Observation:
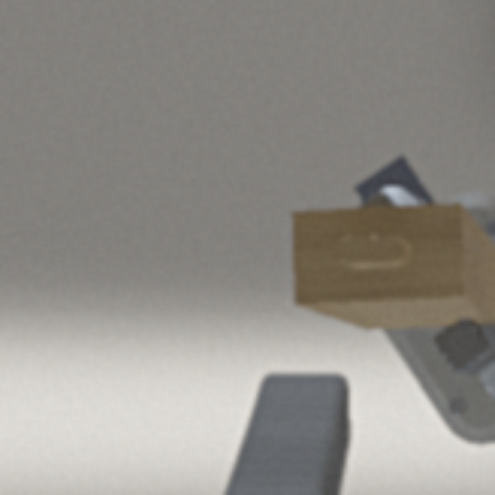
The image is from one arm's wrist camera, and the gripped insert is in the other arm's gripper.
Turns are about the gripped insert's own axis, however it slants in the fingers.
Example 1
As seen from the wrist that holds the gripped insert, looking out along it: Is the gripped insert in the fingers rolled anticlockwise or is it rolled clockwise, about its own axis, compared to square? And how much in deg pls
Anticlockwise, 32°
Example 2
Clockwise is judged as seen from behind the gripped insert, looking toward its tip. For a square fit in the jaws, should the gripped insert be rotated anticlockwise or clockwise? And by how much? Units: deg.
Clockwise, 32°
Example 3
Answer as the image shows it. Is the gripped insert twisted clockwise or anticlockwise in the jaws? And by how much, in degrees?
Clockwise, 32°
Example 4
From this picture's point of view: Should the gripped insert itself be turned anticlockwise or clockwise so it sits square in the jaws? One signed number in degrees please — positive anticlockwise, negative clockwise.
+32
